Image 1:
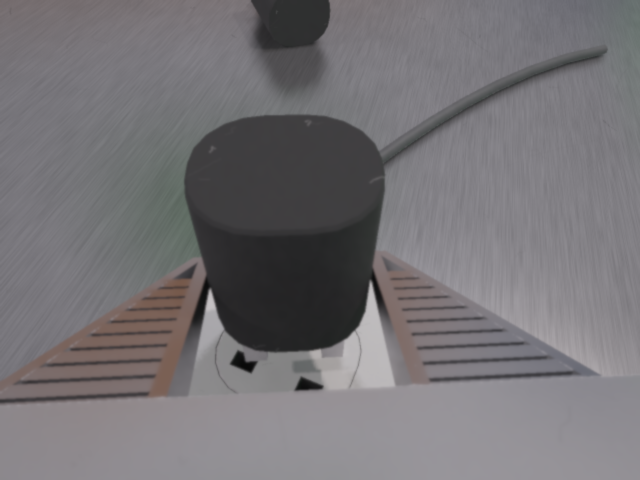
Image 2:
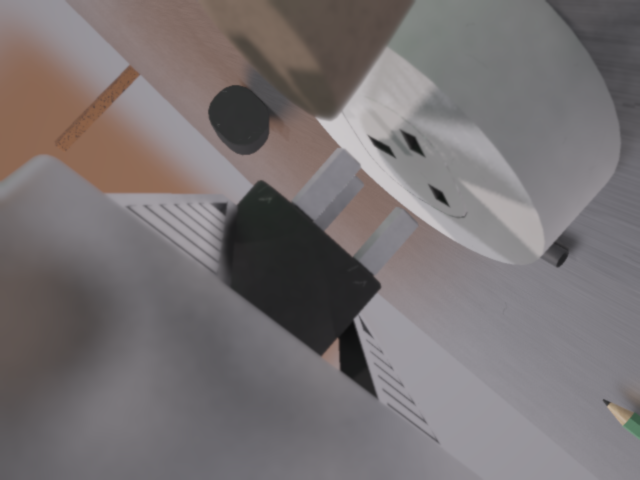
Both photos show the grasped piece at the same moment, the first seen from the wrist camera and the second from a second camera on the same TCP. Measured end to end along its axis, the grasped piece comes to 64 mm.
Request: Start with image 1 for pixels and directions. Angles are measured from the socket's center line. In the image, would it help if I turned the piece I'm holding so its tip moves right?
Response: No

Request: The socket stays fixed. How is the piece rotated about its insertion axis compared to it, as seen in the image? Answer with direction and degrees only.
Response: counterclockwise 26 degrees

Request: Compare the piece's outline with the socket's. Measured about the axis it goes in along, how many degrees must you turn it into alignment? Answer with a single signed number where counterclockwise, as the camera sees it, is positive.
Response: -26 degrees

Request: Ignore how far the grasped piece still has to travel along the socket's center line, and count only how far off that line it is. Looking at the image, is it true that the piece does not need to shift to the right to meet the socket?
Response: Yes

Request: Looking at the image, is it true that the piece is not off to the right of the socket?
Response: No

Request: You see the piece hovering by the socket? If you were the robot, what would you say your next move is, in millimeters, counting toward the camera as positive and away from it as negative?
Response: +2.7 mm

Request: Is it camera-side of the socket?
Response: No.

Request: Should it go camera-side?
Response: Yes.
